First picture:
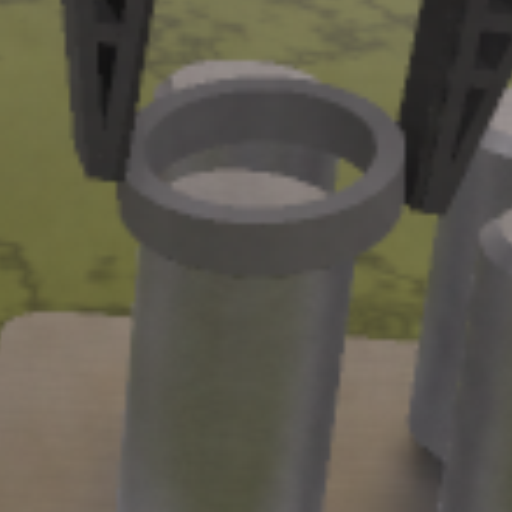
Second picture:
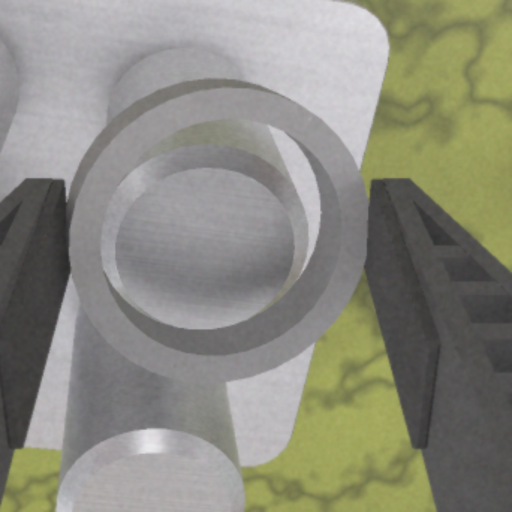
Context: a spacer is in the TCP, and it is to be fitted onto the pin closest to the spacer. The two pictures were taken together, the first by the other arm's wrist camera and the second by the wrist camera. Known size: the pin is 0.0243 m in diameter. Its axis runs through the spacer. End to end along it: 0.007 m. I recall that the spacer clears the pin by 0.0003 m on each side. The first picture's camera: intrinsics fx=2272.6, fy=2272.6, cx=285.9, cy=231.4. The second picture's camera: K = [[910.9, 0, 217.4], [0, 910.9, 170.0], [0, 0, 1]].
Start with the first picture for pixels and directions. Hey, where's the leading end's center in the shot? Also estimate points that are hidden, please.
(260, 199)
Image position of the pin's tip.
(252, 205)
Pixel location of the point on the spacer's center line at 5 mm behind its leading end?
(260, 159)
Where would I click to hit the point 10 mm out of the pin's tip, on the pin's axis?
(261, 122)
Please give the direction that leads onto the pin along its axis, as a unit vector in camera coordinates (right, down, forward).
[-0.11, 0.91, 0.40]
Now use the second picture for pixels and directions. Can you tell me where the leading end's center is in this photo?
(210, 221)
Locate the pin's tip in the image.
(205, 251)
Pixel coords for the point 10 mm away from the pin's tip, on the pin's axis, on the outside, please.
(213, 295)
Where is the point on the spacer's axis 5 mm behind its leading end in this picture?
(221, 235)
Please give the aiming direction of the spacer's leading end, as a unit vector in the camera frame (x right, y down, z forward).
[-0.23, -0.24, 0.94]
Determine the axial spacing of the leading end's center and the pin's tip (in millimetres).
3.0 mm
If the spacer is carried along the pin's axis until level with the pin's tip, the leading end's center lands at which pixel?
(208, 210)
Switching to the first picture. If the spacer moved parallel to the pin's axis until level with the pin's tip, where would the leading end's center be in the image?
(258, 224)
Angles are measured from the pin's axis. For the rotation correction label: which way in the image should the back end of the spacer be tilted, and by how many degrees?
Right, 6°
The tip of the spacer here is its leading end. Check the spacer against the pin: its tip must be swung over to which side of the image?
Left
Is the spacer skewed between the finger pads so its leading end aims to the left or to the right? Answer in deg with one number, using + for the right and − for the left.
13
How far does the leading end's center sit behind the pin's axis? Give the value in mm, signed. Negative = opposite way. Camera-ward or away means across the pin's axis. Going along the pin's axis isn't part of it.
-5.0
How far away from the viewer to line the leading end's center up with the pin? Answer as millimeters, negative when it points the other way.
5.0
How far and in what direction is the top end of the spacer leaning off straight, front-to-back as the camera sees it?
9° toward the camera
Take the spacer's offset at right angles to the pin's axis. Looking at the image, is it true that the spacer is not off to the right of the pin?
No
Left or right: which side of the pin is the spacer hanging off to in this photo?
right
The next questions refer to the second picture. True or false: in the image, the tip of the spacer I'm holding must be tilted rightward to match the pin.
True
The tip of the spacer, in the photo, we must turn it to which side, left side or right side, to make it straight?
right
